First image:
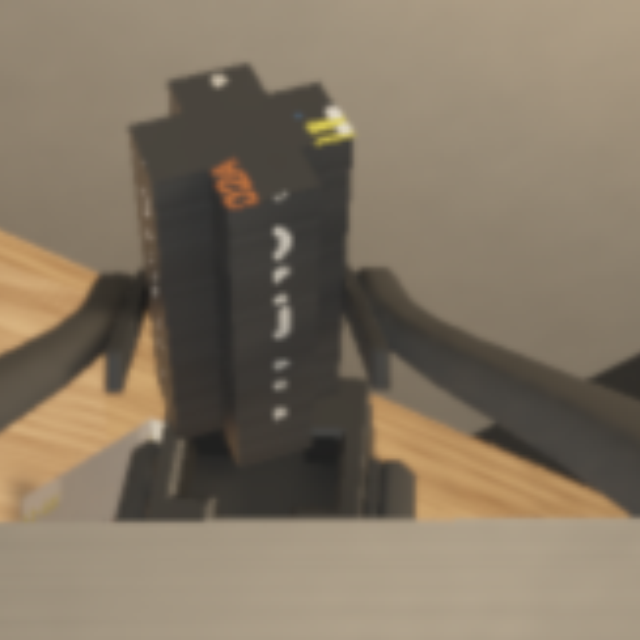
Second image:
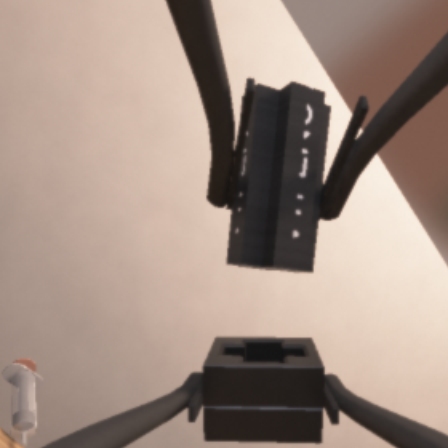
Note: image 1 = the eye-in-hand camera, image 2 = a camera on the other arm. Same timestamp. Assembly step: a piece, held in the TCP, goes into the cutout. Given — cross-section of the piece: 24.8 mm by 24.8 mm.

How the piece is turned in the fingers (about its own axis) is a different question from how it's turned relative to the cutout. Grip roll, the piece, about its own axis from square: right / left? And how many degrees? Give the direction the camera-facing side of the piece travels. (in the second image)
Right, 18°
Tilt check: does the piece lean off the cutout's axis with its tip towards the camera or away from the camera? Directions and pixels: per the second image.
Towards
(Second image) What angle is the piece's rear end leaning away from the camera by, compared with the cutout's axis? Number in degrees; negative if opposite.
7
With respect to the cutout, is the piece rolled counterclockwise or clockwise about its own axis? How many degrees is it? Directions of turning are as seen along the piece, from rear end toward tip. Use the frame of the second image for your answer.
Counterclockwise, 27°
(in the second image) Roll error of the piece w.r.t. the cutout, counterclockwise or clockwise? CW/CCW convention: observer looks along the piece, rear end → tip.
Counterclockwise
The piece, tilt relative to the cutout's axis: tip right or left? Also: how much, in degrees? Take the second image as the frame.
Left, 5°
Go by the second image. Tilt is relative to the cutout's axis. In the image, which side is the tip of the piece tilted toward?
Left
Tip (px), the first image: [246, 388]
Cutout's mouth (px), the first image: [257, 462]
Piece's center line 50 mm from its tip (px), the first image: [239, 132]
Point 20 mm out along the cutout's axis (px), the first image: [242, 402]
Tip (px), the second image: [269, 268]
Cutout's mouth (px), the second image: [263, 349]
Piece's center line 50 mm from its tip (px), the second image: [286, 102]
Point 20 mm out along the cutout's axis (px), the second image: [264, 288]
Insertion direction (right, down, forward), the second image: [0.00, 0.98, 0.20]
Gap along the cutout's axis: 26.3 mm
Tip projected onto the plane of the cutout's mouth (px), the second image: [268, 350]
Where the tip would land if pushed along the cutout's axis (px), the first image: [266, 469]
